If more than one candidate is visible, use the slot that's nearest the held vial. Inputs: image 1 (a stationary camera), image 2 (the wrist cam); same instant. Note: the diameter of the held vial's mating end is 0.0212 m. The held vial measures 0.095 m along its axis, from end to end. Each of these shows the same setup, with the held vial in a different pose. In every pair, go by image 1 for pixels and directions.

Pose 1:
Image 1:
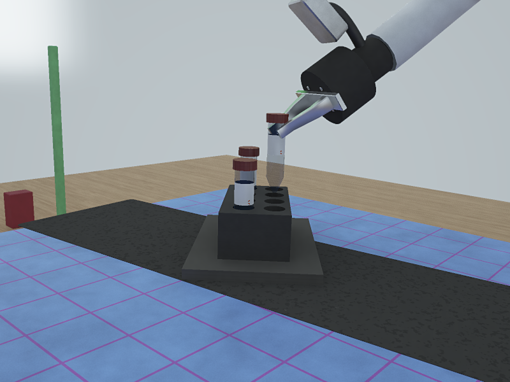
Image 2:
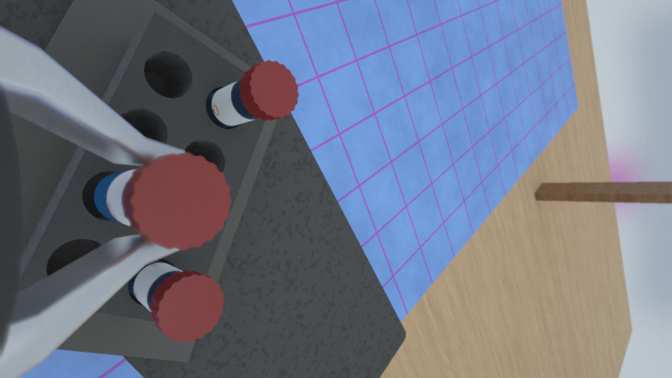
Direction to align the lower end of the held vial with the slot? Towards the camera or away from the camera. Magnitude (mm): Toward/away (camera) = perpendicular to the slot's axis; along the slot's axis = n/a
0.0 mm
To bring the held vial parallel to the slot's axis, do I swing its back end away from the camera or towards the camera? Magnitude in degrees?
0°
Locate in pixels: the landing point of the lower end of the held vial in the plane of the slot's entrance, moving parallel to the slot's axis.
[274, 194]

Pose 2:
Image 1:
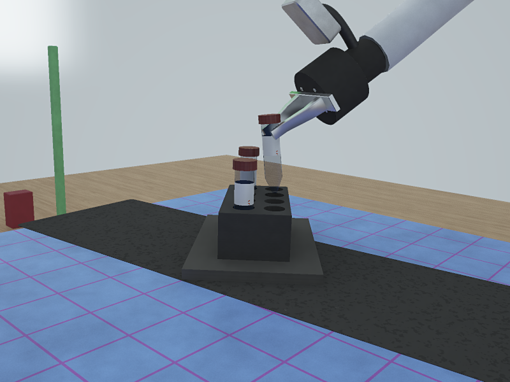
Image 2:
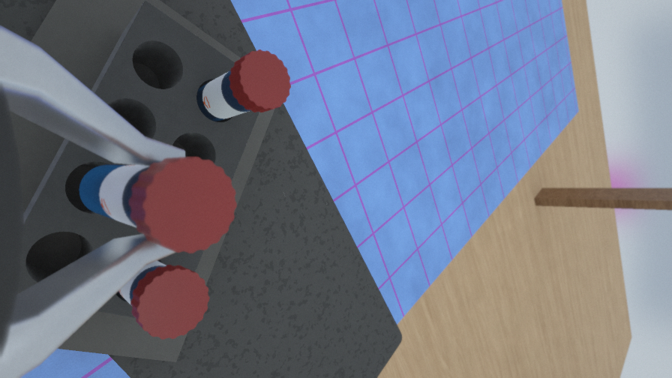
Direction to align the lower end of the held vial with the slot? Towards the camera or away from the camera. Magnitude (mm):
towards, 0.2 mm
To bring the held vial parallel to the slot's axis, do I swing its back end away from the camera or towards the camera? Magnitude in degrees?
0°
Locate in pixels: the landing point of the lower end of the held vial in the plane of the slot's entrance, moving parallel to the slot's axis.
[274, 194]
